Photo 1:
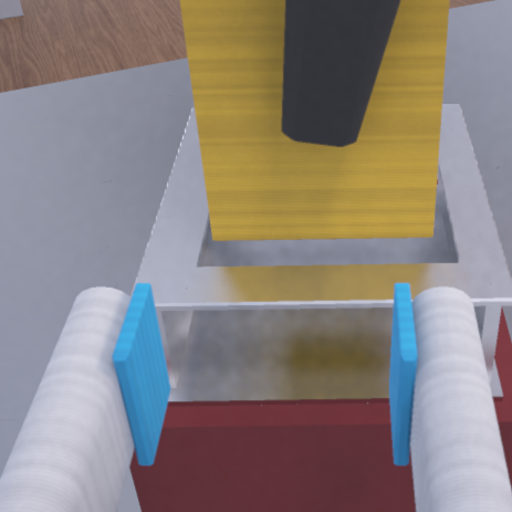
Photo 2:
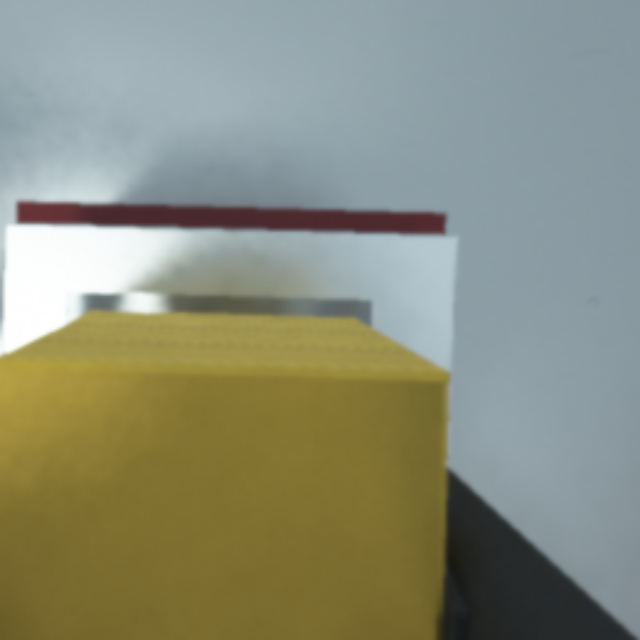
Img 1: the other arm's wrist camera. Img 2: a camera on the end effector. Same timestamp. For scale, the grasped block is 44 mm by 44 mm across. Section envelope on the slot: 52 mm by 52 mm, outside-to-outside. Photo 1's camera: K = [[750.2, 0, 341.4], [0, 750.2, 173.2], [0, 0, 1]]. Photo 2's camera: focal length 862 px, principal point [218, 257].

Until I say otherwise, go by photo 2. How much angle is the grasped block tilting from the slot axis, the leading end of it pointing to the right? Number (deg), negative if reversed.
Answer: 0

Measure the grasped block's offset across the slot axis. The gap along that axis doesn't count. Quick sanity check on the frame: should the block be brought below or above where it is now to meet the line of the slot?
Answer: Below

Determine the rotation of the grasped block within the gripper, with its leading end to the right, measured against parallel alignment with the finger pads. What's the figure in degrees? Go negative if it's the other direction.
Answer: 0

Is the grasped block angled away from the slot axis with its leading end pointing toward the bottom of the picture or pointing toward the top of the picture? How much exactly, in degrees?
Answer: 0°
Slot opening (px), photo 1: [329, 189]
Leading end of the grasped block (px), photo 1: [324, 180]
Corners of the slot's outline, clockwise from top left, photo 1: [227, 133], [431, 129], [460, 262], [196, 266]
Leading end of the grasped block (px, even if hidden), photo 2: [219, 444]
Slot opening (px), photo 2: [214, 448]
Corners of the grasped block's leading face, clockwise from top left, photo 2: [96, 314], [349, 322], [341, 574], [89, 566]
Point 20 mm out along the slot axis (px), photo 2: [213, 480]
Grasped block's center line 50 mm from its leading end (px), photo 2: [215, 550]
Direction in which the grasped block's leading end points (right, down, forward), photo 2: [0.01, -0.01, 1.00]
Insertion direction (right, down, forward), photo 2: [0.01, -0.01, 1.00]
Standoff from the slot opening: 2.1 mm
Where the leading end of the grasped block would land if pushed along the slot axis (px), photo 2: [219, 441]
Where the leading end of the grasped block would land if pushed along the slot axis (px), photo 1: [324, 187]
